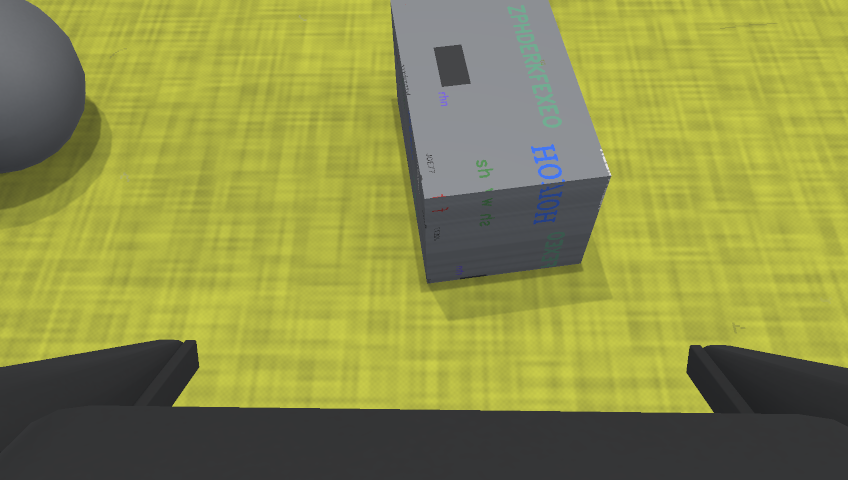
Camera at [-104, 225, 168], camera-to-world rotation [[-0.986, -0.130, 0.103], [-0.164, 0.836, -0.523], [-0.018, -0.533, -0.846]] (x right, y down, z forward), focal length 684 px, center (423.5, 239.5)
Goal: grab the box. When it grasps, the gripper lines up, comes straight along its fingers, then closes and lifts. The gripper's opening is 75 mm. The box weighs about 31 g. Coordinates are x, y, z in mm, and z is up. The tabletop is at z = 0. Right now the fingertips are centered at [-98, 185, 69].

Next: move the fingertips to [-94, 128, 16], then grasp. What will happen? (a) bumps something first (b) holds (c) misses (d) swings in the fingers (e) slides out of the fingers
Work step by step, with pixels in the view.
Open fingertips: [316, 233] and [601, 234]
Their height above the table: 16 mm
Way in: clear.
The fingers overlap it by 9 mm from their tips.
Width at the pads: 43 mm
Once gripped, the pads press on it head-on.
Weight: about 31 g
Center of mass: [485, 131]
The pads can hold that.
Answer: b

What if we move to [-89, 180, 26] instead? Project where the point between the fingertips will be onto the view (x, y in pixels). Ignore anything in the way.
[402, 409]

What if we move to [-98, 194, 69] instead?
[431, 413]
